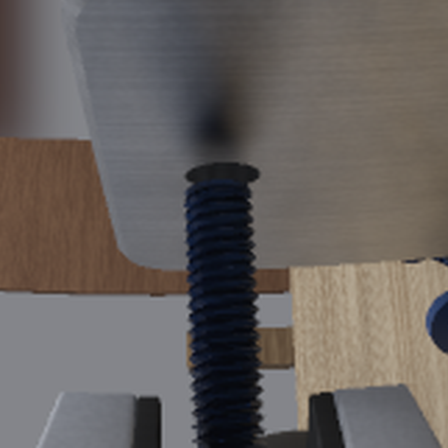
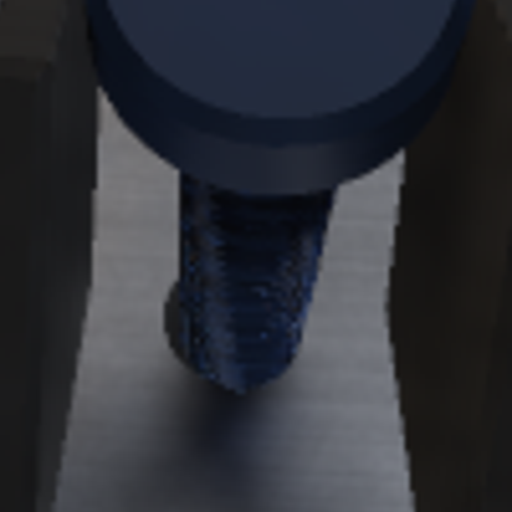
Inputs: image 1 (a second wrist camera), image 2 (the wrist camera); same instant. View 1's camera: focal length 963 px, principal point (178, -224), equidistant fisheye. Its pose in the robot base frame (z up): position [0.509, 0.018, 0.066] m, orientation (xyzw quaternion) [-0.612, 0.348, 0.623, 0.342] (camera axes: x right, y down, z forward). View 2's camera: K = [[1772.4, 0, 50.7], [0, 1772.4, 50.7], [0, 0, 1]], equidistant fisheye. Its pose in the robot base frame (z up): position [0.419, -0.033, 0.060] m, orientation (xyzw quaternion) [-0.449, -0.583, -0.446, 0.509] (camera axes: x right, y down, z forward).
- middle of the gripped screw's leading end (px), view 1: (217, 190)
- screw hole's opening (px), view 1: (222, 175)
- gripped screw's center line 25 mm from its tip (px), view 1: (227, 401)
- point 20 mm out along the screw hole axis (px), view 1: (227, 339)
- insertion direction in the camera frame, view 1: [0.00, -0.72, 0.69]
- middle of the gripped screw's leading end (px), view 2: (241, 334)
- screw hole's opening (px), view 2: (230, 317)
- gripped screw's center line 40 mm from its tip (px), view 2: (267, 82)
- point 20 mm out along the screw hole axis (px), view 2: (246, 212)
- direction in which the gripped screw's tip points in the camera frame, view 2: [0.07, 0.42, 0.90]
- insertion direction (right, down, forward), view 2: [0.05, 0.44, 0.90]
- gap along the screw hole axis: 3 mm
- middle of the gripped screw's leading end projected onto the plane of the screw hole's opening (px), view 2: (239, 345)
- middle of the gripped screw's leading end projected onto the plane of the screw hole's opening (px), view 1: (217, 170)
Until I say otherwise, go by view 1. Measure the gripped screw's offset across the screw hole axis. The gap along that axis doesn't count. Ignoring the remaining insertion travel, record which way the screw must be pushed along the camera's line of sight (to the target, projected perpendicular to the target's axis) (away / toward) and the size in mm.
Away, 2 mm
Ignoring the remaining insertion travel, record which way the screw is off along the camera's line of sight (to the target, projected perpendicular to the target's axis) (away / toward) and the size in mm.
Toward, 2 mm
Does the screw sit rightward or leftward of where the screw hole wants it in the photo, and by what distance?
Leftward, 1 mm
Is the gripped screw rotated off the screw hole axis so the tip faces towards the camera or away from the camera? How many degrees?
away, 1°
